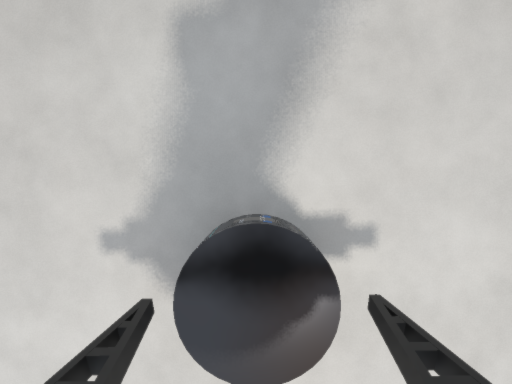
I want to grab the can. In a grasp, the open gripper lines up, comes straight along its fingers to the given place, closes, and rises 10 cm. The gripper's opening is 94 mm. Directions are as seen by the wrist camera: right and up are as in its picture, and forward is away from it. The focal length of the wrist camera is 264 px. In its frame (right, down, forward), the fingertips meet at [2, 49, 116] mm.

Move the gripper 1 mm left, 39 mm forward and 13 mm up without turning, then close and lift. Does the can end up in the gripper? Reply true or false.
true

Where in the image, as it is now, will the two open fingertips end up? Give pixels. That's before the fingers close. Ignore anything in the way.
[177, 255] and [337, 251]
